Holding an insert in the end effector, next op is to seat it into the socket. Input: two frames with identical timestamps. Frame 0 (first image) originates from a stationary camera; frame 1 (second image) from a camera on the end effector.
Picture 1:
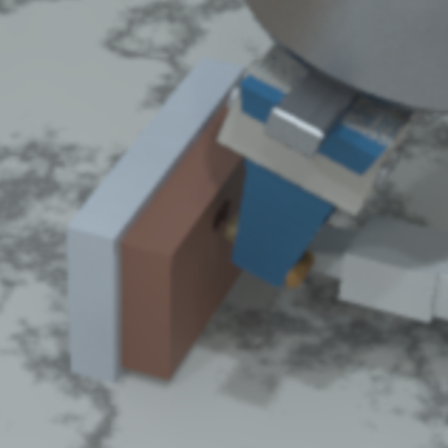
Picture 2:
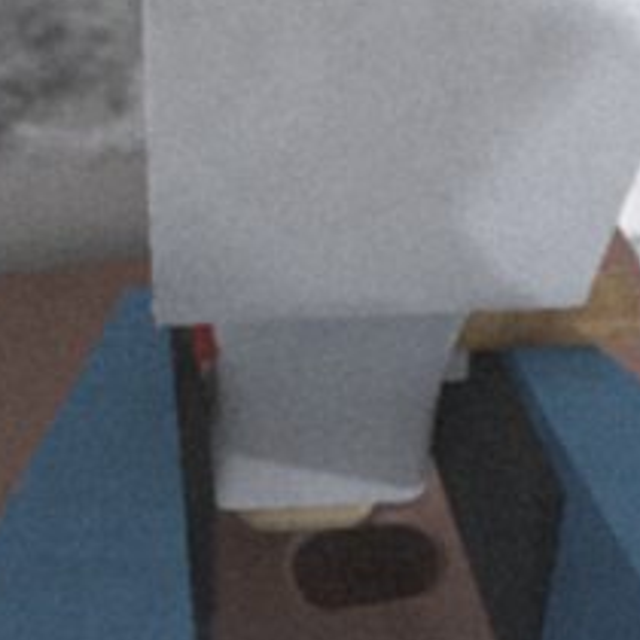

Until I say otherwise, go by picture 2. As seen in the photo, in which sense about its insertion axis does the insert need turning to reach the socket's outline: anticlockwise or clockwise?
anticlockwise
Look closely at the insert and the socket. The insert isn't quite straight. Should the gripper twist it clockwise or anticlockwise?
anticlockwise
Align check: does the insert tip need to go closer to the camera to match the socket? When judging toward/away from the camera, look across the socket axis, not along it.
Yes
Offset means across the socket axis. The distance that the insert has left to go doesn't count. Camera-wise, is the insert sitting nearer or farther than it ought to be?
farther
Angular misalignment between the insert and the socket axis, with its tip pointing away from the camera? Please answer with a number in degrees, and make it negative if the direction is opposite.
0
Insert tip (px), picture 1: (233, 224)
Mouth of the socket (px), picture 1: (221, 216)
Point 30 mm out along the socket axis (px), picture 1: (350, 248)
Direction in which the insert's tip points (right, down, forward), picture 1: [-0.90, -0.27, 0.34]
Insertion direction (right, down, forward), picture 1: [-0.90, -0.27, 0.34]
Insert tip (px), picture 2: (301, 495)
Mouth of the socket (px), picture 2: (366, 560)
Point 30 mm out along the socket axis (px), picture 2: (441, 279)
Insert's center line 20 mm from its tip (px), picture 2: (330, 319)
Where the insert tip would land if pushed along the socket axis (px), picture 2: (300, 506)
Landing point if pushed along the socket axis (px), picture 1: (226, 223)
